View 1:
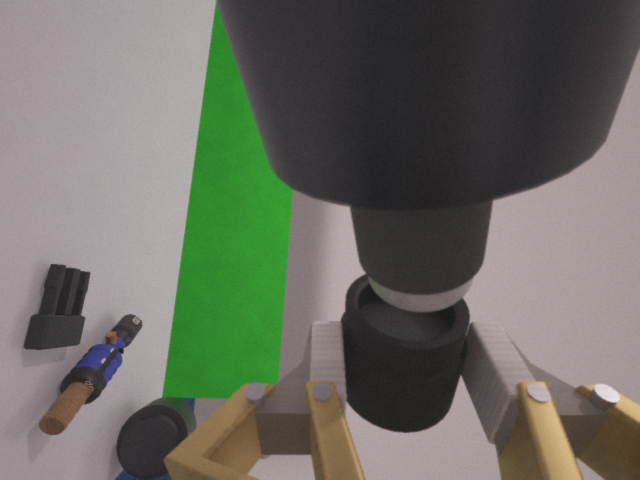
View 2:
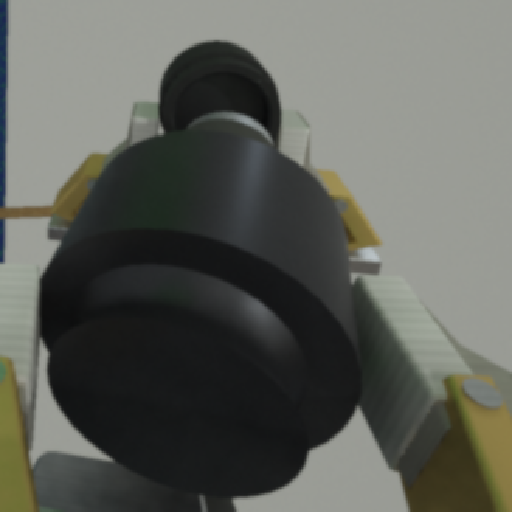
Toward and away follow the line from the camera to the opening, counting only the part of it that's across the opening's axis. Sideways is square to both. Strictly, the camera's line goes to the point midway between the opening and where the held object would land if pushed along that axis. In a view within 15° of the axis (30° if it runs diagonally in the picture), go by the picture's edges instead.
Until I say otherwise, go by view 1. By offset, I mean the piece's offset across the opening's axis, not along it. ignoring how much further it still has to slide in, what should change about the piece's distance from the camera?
make it farther
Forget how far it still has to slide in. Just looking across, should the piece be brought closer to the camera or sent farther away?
farther away
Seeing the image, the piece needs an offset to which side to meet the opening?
The left
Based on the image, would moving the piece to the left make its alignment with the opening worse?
No
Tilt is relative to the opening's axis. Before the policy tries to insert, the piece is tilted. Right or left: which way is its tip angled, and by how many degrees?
Right, 7 degrees
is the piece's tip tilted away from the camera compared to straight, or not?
yes
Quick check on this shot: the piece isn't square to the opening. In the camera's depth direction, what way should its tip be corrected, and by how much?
Toward the camera, 13°
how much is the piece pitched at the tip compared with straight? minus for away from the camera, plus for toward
-13°
